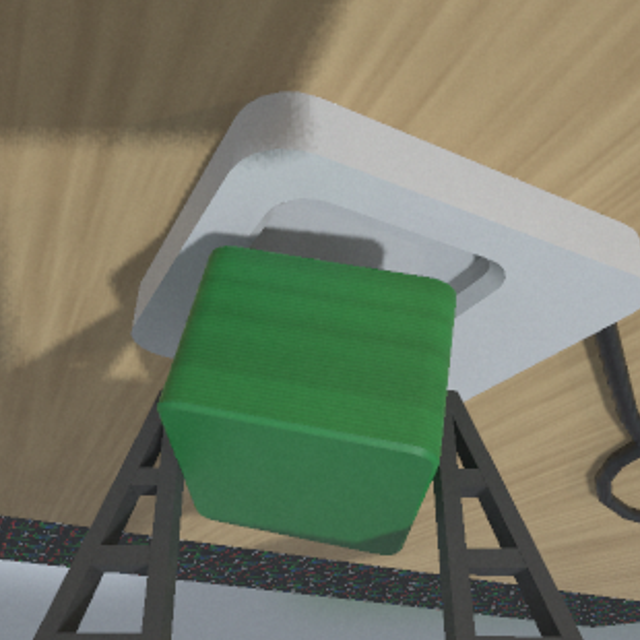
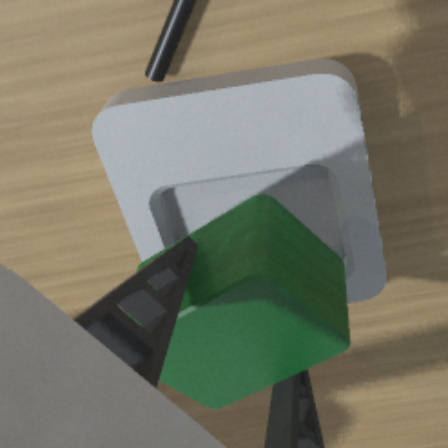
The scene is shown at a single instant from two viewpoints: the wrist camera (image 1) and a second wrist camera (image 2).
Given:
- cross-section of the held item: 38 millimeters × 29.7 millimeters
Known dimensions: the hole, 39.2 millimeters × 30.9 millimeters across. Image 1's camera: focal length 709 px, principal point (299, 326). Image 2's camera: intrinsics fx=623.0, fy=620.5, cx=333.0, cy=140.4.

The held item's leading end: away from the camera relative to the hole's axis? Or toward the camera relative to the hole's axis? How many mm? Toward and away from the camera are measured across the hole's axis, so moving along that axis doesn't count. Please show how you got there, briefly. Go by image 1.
Image 1: leading end at (327, 343), hole at (329, 308)
Image 2: leading end at (241, 265), hole at (255, 237)
Let g be the gap along the axis, d the offset away from image 1's camera, and s the offset to the right in image 1
s ≈ -0.2 mm
In image 1 it looks 4.9 mm out along the axis: 0.86 g + 0.5 d = 4.9
In image 2 it looks 6.5 mm out along the axis: 0.61 g - 0.59 d - 0.53 s = 6.5
Solving: g = 7.5 mm, d = -3.1 mm
So: 3.1 mm toward
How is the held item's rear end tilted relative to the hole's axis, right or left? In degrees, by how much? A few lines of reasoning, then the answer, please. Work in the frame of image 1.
Leading end at (327, 343)
20 mm back along its center line: (297, 480)
If it were straight, that would be at (323, 487)
The difference has a component of 25.3 px left
At about 8.12 px/mm, that's 25.3 / 8.12 = 3.1 mm
Its rear end leans asin(3.1 / 20) = 9° that way, so its leading end points right
So: 9 degrees left
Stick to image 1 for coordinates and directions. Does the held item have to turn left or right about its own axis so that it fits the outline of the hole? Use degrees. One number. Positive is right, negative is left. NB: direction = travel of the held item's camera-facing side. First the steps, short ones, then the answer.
Across its leading end, its midline runs from (227, 326) to (430, 361)
Matched to the hole, that would run from (234, 302) to (413, 382)
So it's rolled about 27° left
So: 27
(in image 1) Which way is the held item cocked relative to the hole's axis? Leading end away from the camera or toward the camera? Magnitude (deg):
4 degrees away
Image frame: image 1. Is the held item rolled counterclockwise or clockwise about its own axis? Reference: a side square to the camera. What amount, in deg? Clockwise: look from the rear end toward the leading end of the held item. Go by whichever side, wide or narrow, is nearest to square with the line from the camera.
4 degrees counterclockwise
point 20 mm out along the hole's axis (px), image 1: (326, 438)
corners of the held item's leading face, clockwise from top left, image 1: (213, 242), (455, 281), (412, 420), (237, 387)
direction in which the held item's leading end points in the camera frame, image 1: [0.20, -0.83, 0.53]
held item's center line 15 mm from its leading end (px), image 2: (236, 321)
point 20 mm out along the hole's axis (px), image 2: (245, 297)
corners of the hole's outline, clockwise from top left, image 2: (153, 194), (327, 168), (349, 276), (191, 298)
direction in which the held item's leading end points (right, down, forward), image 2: [-0.05, -0.62, 0.79]
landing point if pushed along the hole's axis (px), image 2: (245, 244)
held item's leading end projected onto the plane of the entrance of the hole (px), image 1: (328, 297)
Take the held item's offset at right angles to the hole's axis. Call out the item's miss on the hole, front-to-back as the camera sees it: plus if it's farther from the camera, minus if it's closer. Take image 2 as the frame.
+2.4 mm
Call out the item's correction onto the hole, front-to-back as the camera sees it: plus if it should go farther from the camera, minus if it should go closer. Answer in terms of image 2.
-2.4 mm
